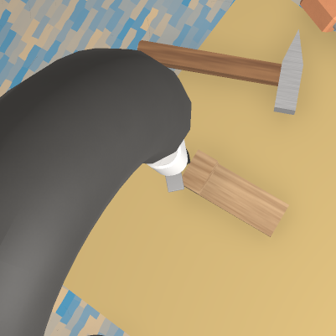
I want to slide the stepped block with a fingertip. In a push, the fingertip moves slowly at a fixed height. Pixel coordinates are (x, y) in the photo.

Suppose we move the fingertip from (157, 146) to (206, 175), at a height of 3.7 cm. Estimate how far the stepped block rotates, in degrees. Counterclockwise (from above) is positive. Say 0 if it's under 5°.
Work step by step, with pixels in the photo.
In the photo, it goes mostly right.
The center of mass is at (225, 189).
The push's line passes through the center of mass.
Pushing right, through the center of mass, slides it with almost no turn.
Answer: 0
